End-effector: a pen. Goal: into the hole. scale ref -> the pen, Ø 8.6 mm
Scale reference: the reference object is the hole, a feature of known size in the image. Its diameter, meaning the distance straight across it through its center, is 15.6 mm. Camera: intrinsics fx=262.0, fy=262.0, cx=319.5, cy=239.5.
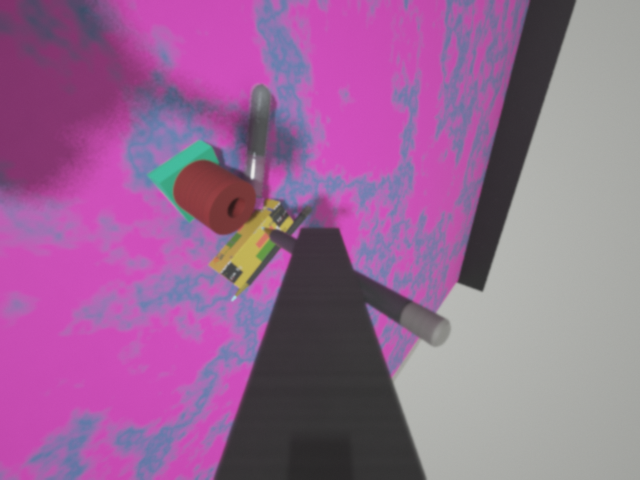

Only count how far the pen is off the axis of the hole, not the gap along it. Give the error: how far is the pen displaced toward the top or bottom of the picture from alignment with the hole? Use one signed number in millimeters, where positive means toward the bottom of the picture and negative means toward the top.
+1.7 mm

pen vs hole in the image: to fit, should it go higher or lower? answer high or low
high

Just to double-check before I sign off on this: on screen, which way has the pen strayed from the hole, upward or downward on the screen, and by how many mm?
Downward, 1.7 mm

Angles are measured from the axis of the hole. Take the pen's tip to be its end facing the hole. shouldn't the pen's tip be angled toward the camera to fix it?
yes

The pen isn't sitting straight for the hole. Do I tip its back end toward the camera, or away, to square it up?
Away

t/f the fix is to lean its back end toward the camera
false
